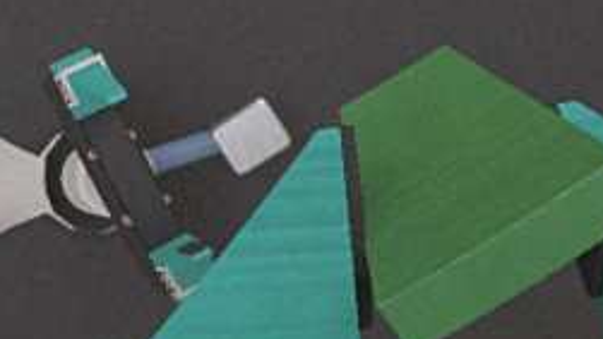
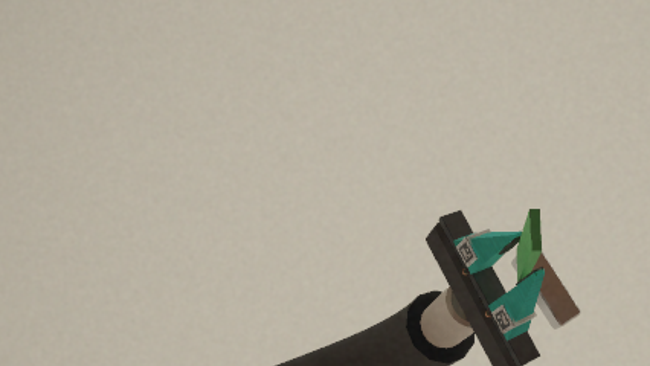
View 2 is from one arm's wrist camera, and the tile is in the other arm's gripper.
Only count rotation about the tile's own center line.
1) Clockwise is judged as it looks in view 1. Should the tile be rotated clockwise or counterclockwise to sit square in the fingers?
clockwise

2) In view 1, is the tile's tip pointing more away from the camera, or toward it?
away

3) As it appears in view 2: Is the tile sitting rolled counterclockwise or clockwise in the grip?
clockwise
